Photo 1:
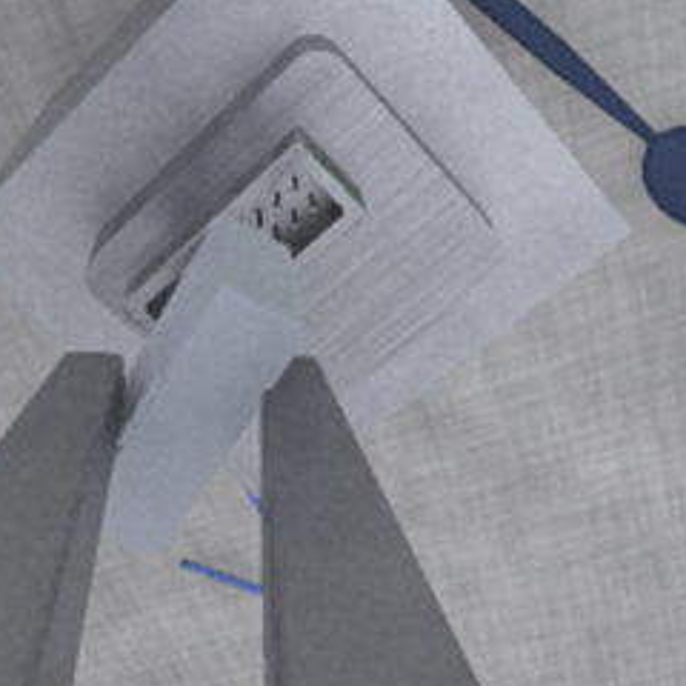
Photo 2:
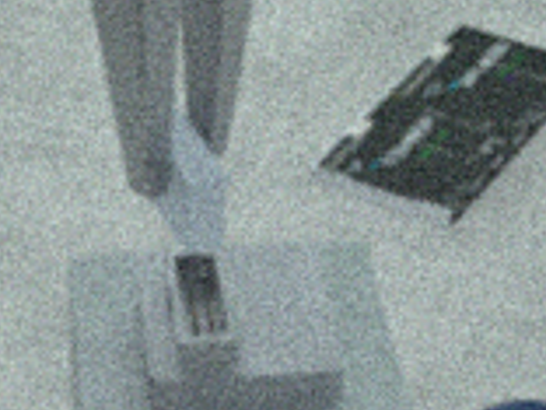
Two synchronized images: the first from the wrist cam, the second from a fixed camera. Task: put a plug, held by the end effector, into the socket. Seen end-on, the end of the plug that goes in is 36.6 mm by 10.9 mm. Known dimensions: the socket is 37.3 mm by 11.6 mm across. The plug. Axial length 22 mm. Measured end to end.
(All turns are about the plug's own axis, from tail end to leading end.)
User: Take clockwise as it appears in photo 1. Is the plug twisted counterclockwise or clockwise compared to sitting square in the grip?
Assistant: clockwise
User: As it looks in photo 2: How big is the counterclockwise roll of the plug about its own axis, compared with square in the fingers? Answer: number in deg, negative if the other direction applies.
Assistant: -28
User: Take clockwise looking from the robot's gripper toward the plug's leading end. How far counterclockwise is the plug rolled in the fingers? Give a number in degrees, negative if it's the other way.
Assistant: -28
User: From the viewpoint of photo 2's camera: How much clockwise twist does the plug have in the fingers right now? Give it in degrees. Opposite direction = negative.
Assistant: 28
